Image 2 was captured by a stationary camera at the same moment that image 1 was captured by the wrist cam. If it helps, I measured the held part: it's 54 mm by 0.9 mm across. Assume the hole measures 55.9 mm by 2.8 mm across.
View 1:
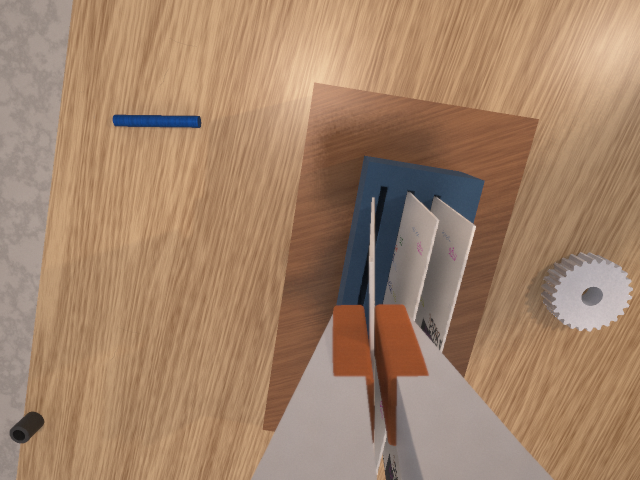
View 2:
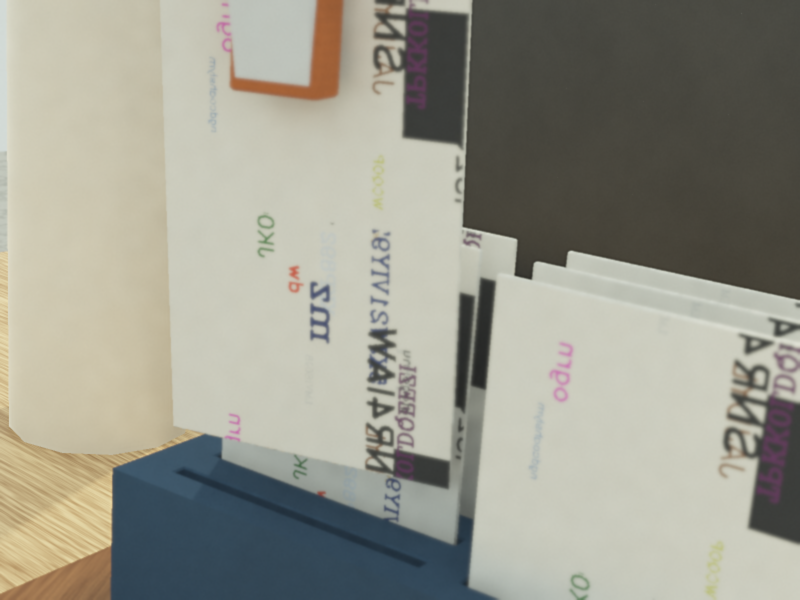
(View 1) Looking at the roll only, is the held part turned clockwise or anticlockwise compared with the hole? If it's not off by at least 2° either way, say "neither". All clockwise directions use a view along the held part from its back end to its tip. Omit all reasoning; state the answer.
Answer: Anticlockwise
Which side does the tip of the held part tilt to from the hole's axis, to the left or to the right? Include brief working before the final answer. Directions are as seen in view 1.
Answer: Tip at (373, 262)
50 mm back along its center line: (372, 313)
If it were straight, that would be at (386, 314)
The difference has a component of 12.5 px to the left
At about 3.39 px/mm, that's 12.5 / 3.39 = 3.7 mm
Its back end leans asin(3.7 / 50) = 4° that way, so its tip points to the right
So: Right
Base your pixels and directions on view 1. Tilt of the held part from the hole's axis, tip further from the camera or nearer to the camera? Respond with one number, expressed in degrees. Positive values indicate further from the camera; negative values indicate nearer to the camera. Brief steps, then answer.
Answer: If it were straight, the held part would be seen about 19° from end-on
It's seen about 17° from end-on
Its back end leans 19 - 17 = 2° nearer to the camera, so its tip points further from the camera
So: +2
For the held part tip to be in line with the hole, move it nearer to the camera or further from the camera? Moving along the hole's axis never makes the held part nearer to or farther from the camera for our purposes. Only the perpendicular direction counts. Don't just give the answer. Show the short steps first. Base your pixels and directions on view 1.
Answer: View 1: tip at (373, 262), hole at (371, 250)
View 2: tip at (306, 456), hole at (293, 513)
Let g be the gap along the axis, d the offset away from view 1's camera, and s the offset to the right in view 1
s ≈ -0.5 mm
In view 1 it looks 5.1 mm out along the axis: 0.29 g + 0.96 d = 5.1
In view 2 it looks 9.9 mm out along the axis: 0.91 g - 0.1 d + 0.41 s = 9.9
Solving: g = 11.3 mm, d = 1.9 mm
So: Nearer
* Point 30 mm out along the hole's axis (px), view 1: (377, 273)
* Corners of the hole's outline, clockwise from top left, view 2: (174, 471), (184, 467), (427, 560), (418, 566)
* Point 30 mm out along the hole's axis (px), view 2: (302, 352)
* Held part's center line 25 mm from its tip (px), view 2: (306, 321)
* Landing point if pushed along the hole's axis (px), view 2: (303, 516)
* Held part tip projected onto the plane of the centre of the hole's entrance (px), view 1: (371, 254)
